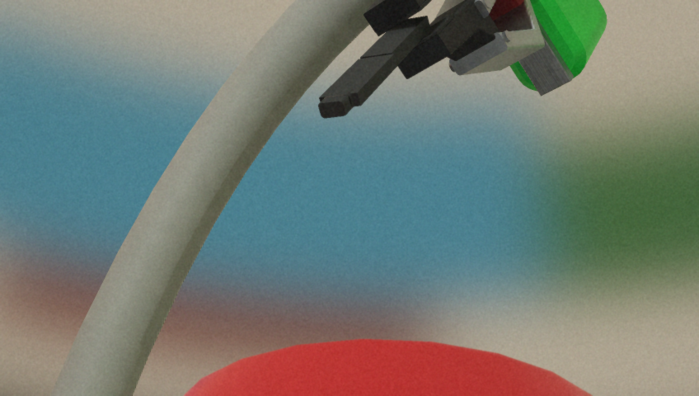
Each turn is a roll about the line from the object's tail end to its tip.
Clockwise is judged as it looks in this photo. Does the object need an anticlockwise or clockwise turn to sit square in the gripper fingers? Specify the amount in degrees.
Anticlockwise, 21 deg

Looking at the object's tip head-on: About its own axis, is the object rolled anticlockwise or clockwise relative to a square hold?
Clockwise

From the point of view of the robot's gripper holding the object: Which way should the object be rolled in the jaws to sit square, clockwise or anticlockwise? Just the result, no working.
Clockwise
